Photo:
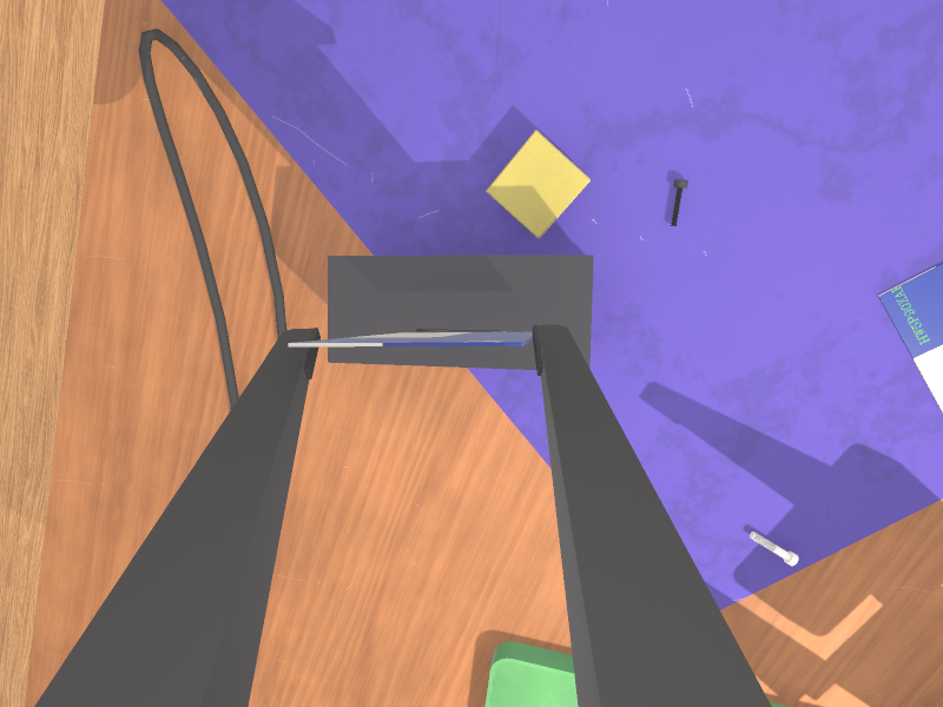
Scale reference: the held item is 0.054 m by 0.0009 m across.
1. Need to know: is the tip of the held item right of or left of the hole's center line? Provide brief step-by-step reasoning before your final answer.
Tip at (472, 333), hole at (482, 331)
Gap along the axis ≈ 13.6 mm
Pushed straight in, it lands at (479, 332)
Its miss has a component of 2.8 px left
Scale that way ≈ 2.46 px/mm
Offset = 2.8 / 2.46 = 1.1 mm
Answer: left

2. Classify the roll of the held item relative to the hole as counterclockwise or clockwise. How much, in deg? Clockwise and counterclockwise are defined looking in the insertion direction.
counterclockwise, 2°

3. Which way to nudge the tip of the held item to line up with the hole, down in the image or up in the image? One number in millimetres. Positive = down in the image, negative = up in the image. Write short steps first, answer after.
Tip at (472, 333), hole at (482, 331)
Gap along the axis ≈ 13.6 mm
Pushed straight in, it lands at (479, 332)
Its miss has a component of 0.3 px down in the image
Scale that way ≈ 2.5 px/mm
Offset = 0.3 / 2.5 = 0.1 mm
Answer: -0.1

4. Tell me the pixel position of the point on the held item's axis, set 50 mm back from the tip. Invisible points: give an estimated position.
(439, 338)

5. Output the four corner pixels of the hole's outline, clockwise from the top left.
(419, 328), (547, 331), (547, 335), (419, 332)

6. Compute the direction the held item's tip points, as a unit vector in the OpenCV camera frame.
[0.19, -0.07, 0.98]

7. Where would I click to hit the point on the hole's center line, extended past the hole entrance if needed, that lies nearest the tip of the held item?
(475, 332)

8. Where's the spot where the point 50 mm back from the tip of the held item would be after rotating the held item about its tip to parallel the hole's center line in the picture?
(439, 338)
